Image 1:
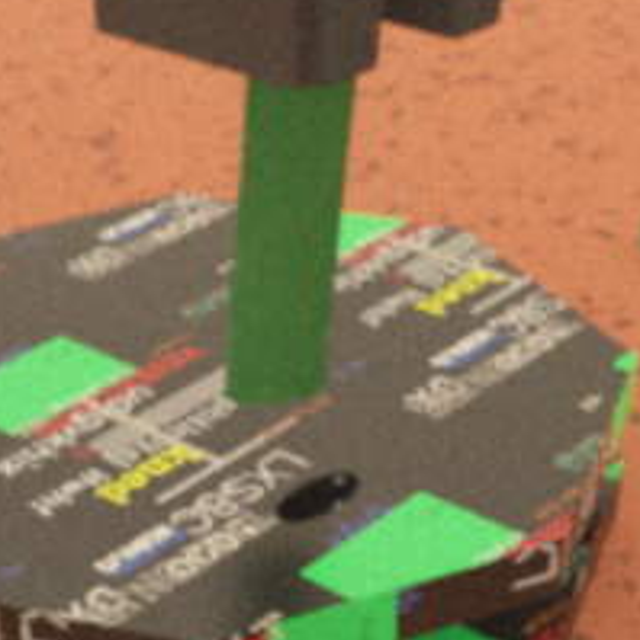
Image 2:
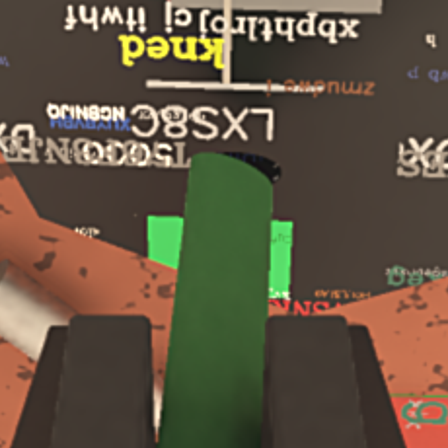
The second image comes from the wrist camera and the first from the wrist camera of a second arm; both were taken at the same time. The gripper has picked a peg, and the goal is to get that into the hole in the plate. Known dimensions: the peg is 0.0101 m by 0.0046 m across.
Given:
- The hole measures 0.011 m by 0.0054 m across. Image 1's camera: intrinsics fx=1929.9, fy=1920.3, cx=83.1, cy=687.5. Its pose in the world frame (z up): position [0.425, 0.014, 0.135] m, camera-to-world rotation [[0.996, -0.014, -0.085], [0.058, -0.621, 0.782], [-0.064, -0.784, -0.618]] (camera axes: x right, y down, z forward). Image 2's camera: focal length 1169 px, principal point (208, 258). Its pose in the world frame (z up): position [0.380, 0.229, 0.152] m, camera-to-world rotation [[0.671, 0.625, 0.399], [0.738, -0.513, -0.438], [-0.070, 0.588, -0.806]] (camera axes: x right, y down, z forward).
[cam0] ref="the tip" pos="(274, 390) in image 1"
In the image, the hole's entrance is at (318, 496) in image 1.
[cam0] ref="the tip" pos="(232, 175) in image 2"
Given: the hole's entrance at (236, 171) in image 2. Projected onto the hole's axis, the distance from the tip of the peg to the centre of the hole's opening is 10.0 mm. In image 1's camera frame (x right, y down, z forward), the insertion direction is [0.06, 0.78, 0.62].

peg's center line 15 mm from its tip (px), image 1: (286, 251)
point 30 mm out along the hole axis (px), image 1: (322, 211)
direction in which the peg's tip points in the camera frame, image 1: [-0.01, 0.74, 0.67]
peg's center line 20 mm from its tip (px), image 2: (222, 299)
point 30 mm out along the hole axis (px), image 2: (221, 328)
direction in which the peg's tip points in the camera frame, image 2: [0.06, -0.66, 0.75]
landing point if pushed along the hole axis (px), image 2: (236, 131)
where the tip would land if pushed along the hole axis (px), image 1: (274, 477)

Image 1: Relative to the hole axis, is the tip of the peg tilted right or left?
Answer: left

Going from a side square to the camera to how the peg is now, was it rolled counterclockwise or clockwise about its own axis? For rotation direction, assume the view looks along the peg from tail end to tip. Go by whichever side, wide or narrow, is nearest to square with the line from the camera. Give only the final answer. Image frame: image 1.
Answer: counterclockwise

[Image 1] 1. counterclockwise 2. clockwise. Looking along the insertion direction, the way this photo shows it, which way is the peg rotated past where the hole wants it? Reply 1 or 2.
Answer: 2

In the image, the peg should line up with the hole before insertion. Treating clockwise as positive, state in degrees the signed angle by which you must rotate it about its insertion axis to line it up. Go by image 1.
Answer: -27°

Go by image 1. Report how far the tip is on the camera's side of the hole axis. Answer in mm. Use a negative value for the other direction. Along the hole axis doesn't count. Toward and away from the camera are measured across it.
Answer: -3.6

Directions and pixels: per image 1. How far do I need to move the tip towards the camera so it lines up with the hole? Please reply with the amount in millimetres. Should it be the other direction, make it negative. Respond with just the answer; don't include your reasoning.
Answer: 3.6

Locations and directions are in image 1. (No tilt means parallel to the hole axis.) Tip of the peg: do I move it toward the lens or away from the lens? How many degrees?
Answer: Toward the lens, 3°

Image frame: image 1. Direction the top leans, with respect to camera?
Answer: Toward the camera.

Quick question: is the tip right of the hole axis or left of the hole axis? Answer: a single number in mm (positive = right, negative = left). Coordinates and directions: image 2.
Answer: -0.5

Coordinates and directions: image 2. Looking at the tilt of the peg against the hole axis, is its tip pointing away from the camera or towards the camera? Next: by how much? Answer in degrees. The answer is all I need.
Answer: 5° towards

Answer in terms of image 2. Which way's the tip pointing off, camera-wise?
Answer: Toward the camera.
